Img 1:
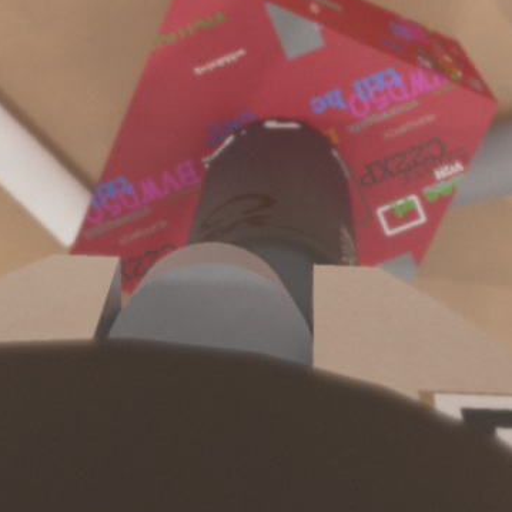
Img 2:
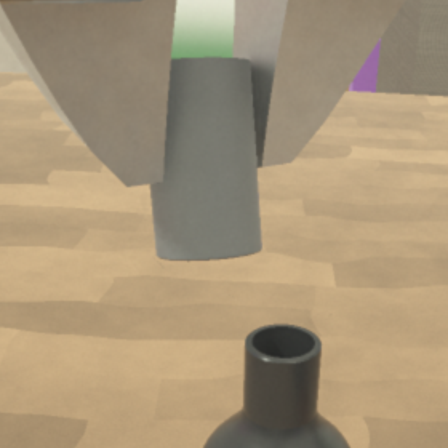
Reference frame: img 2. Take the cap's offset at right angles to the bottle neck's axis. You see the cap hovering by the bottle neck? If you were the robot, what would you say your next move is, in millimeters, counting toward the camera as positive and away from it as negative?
+10 mm
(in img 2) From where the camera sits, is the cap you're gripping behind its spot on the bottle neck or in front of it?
Behind
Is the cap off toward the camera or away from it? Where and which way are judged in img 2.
away
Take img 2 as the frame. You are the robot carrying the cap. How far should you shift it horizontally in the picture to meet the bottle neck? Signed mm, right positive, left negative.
+12 mm
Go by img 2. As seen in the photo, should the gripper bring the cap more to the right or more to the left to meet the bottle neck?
It should bring it more to the right.
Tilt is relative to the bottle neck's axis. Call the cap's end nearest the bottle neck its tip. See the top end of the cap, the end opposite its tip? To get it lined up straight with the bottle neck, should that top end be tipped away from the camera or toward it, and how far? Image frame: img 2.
Toward the camera, 16.0 degrees.
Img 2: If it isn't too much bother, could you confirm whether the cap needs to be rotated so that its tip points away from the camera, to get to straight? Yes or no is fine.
Yes
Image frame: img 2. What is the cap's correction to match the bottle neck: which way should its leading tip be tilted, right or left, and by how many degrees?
Left, 5.3 degrees
